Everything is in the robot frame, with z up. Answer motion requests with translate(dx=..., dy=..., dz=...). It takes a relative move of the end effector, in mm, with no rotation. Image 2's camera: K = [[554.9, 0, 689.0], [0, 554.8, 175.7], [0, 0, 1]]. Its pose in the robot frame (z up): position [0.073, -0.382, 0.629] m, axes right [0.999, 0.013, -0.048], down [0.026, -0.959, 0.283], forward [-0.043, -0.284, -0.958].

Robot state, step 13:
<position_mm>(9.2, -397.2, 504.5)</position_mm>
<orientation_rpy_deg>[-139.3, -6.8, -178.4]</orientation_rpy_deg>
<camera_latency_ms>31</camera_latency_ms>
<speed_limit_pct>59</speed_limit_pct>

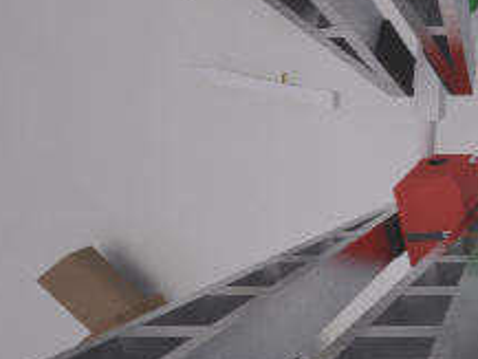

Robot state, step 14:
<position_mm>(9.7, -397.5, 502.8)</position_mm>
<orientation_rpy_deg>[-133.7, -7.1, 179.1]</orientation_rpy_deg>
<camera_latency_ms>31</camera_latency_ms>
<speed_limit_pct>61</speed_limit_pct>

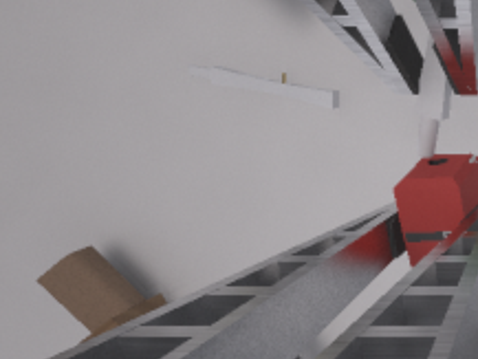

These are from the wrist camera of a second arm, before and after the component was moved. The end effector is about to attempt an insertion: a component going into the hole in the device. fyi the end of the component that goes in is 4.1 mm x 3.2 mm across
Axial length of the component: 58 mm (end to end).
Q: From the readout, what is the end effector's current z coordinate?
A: 502.8 mm
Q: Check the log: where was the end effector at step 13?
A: (9.2, -397.2, 504.5)
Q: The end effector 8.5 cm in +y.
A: translate(dx=0.0, dy=85.0, dz=0.0)
